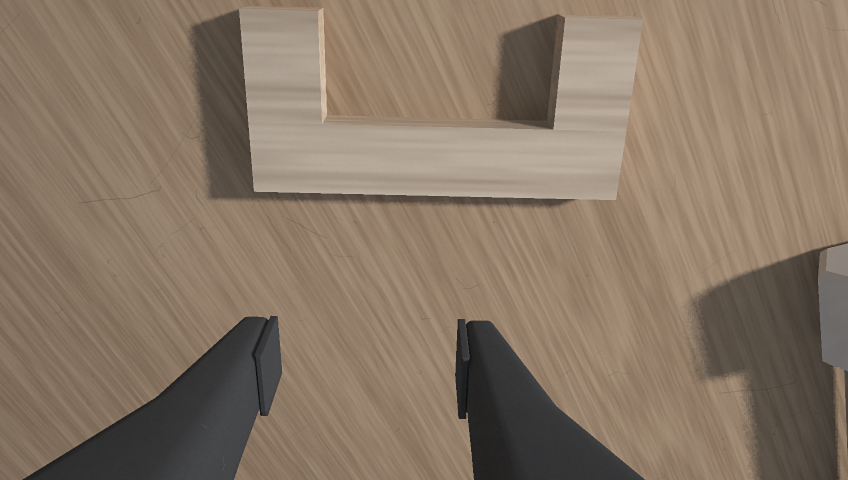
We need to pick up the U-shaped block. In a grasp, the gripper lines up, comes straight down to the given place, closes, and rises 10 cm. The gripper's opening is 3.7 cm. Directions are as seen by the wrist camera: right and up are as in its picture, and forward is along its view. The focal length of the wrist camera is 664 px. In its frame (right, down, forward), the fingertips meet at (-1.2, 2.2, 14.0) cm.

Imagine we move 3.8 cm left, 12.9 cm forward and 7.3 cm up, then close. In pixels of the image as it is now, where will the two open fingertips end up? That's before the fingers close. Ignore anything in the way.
(255, 114) and (347, 116)

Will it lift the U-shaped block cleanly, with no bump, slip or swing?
No.
